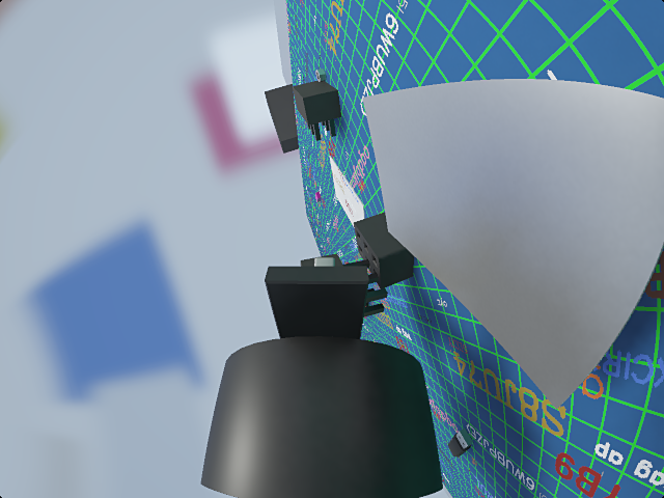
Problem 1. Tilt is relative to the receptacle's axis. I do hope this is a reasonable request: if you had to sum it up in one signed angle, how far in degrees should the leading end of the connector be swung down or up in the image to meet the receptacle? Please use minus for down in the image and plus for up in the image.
+8°
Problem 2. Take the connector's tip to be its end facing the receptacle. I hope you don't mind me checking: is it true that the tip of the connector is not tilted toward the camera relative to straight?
Yes
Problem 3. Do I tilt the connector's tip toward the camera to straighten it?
Yes.
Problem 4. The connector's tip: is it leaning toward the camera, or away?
away
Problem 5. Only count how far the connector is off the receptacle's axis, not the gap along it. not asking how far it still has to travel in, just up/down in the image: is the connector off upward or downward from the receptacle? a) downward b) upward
a
